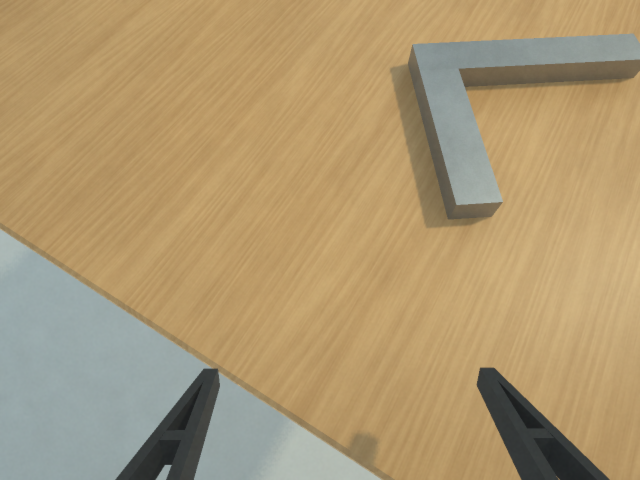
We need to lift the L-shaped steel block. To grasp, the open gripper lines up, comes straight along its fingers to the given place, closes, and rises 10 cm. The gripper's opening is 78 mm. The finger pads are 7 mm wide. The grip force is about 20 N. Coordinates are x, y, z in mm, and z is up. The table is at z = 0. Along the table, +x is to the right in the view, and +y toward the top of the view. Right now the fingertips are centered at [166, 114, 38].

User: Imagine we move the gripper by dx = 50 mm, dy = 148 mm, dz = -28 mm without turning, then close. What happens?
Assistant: It's held firmly, and lifts cleanly.

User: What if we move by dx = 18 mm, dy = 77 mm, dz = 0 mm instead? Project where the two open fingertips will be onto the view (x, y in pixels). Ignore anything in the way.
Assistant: [288, 168] and [489, 168]

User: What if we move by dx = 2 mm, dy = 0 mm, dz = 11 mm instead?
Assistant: [216, 371] and [498, 370]

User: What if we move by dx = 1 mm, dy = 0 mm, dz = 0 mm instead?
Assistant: [222, 377] and [481, 376]

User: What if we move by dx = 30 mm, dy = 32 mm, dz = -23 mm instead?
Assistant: [318, 299] and [519, 299]
